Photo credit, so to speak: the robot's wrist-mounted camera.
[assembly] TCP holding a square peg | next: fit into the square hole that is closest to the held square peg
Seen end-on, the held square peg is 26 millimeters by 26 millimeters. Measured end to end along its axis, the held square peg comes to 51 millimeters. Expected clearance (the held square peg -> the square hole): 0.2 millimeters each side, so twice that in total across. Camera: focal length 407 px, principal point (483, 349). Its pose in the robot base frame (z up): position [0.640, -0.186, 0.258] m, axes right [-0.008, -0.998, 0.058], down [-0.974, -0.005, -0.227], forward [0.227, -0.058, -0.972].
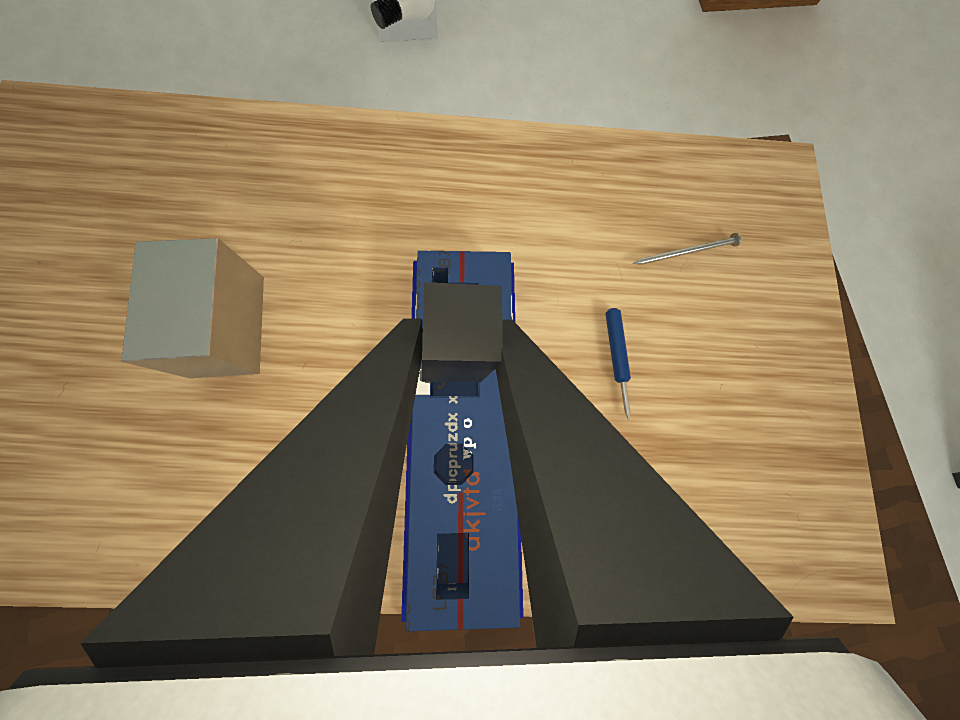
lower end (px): (451, 353)
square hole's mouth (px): (454, 372)
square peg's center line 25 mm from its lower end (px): (456, 340)
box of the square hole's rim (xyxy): [430, 349, 478, 395]
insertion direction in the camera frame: [-0.06, 0.23, 0.97]
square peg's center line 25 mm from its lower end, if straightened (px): (450, 339)
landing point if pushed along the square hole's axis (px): (453, 371)
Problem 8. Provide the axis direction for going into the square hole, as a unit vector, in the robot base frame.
[0.00, 0.00, -1.00]
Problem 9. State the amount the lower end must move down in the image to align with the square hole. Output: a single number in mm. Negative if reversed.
1
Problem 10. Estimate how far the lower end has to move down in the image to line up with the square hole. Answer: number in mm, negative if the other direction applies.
1
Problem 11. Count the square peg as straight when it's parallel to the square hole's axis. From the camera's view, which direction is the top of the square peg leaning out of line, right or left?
Right
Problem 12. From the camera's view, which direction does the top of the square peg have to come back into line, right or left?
Left
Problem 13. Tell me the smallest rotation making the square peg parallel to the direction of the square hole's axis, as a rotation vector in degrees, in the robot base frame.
[-5, 1, 0]
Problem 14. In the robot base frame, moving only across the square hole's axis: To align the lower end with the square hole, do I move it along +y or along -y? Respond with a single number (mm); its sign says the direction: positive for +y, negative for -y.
-1
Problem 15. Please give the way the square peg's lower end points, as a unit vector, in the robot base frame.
[0.02, 0.09, -1.00]
